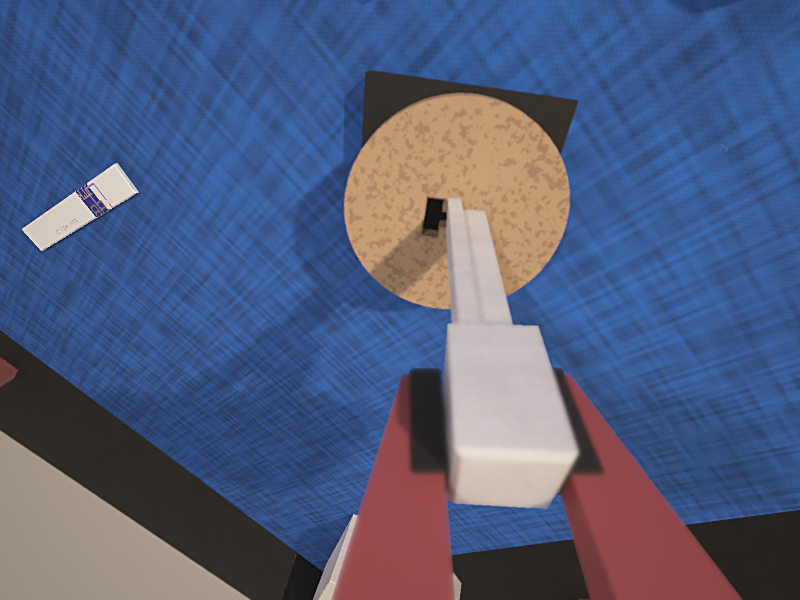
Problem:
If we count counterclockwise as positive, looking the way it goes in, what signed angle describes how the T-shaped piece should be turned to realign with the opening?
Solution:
-7°
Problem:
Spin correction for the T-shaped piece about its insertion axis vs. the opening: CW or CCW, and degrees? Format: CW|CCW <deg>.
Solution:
CW 7
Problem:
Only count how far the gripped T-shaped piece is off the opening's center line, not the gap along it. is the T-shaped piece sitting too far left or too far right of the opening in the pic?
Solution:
too far right
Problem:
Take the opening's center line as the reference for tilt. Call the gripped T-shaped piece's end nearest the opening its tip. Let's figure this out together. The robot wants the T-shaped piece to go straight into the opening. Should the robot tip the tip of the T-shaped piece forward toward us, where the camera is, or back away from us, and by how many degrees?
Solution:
Back away from us, 6 degrees.
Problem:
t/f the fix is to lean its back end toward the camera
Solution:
true
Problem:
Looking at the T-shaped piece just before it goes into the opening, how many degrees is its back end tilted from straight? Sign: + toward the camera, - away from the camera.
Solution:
-6°
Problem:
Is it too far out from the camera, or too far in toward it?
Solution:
Too far in toward the camera, 1.6 mm.
